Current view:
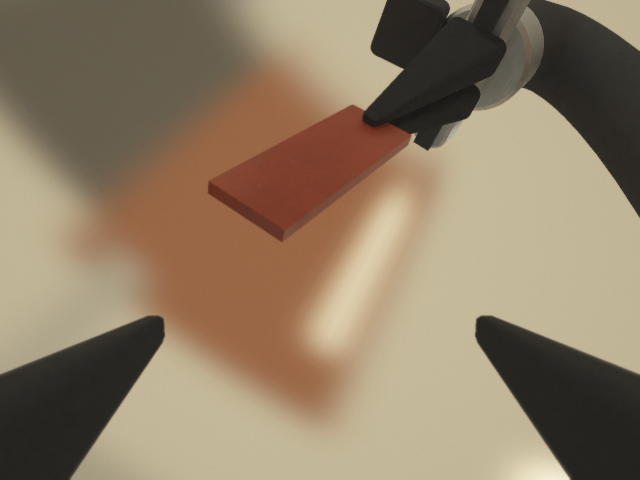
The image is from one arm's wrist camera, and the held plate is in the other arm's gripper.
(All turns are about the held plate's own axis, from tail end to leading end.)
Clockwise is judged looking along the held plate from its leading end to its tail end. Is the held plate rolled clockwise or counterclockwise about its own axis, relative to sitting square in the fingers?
counterclockwise

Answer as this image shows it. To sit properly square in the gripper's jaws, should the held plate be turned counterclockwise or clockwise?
clockwise

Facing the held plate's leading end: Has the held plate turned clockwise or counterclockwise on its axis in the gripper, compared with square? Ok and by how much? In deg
4° counterclockwise
